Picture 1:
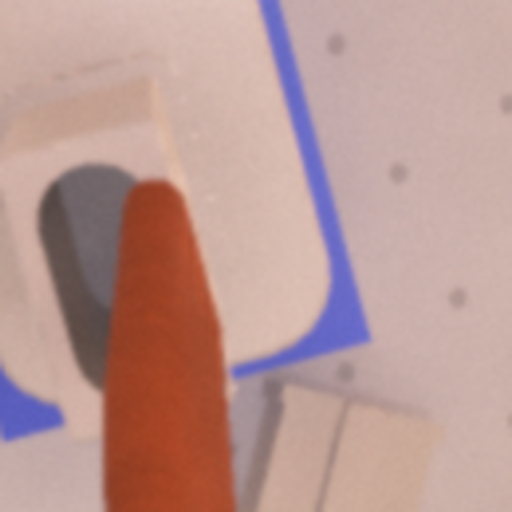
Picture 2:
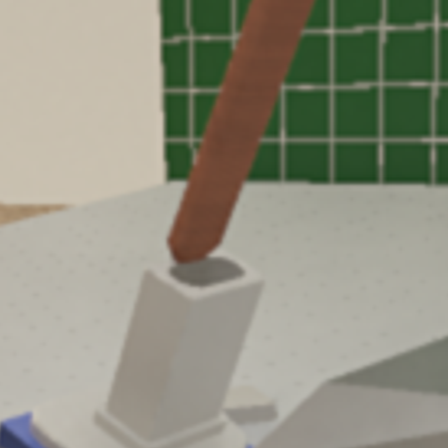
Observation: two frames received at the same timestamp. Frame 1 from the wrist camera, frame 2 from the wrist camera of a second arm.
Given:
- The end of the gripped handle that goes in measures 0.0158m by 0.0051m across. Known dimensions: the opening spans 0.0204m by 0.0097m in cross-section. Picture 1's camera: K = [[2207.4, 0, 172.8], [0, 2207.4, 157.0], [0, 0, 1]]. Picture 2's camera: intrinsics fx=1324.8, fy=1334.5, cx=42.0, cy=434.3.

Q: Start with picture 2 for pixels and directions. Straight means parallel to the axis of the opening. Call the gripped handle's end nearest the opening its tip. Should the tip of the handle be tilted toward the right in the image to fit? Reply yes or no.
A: yes
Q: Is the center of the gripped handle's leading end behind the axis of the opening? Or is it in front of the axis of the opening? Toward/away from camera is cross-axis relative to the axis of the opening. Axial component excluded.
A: behind
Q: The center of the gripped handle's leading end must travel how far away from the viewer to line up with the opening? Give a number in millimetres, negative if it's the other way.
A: -2
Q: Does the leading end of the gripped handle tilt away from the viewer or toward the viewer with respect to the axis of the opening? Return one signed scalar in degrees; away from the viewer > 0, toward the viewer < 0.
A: -2
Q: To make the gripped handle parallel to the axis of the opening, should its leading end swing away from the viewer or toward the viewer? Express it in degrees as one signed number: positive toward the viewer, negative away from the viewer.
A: -2
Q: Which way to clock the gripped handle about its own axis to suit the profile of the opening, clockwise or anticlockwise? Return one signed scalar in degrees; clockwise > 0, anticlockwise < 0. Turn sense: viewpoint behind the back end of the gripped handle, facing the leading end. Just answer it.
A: 0
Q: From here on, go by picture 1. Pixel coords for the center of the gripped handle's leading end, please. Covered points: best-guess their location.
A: (172, 260)
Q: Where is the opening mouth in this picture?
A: (113, 282)
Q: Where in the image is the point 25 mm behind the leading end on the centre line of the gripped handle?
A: (172, 343)
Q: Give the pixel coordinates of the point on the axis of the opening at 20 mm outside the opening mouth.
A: (109, 333)
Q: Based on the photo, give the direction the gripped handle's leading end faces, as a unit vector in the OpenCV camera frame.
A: [0.00, -0.19, 0.98]
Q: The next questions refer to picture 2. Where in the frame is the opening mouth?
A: (207, 271)
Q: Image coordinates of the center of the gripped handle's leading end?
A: (188, 258)
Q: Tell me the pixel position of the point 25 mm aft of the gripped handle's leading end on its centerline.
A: (228, 149)
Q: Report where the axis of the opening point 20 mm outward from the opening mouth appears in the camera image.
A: (234, 184)
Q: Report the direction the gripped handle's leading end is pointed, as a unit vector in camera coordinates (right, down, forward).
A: [-0.27, 0.81, 0.52]
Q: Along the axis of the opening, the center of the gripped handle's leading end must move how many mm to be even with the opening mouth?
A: 0 mm
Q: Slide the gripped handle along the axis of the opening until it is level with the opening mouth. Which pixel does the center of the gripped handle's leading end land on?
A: (187, 260)
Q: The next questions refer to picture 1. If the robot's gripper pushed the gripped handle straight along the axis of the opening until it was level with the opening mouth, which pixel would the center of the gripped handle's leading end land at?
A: (172, 259)
